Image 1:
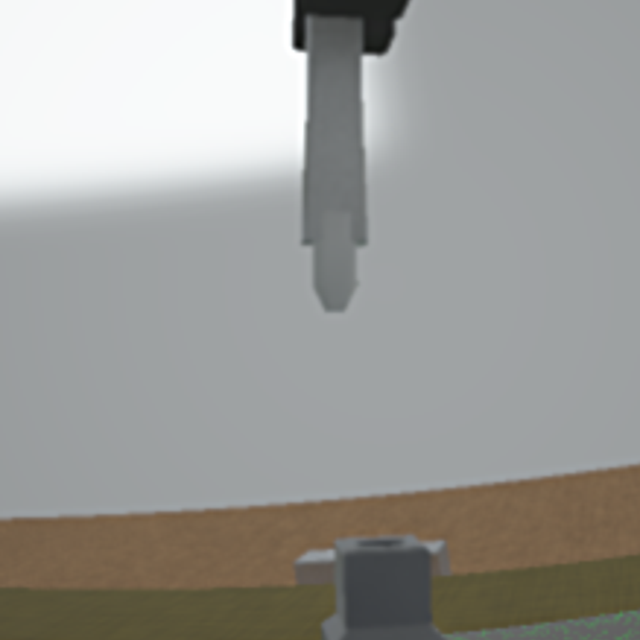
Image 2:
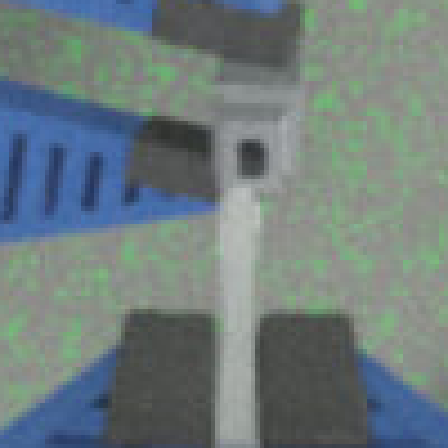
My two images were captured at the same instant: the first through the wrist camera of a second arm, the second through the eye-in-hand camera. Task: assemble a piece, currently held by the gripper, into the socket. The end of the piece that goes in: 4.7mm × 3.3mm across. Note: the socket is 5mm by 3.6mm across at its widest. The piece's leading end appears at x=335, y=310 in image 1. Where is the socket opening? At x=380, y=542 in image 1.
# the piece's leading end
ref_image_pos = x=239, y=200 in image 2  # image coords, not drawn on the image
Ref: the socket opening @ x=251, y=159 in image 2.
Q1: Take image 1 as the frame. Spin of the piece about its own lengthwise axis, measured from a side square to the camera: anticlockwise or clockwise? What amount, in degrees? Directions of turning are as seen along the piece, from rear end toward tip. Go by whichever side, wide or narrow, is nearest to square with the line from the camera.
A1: Hard to tell from this view: somewhere between 19° clockwise and 12° anticlockwise. A closer look or another angle would help.
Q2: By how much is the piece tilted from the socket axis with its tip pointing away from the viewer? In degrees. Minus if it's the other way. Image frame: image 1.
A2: -4
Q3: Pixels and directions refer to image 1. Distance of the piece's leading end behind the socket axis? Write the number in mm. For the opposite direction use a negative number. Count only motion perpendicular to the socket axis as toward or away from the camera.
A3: 0
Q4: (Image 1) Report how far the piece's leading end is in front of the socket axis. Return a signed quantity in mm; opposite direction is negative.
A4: 0
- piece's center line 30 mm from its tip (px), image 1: x=334, y=42
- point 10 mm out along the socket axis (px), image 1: x=378, y=446
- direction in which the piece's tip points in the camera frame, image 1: [0.02, 0.98, -0.17]
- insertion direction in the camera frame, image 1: [0.02, 0.99, -0.11]
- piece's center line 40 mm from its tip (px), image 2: x=237, y=415
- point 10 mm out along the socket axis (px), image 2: x=245, y=190
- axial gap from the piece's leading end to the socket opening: 24 mm
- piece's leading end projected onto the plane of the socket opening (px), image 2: x=253, y=124
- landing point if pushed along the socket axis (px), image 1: x=339, y=544
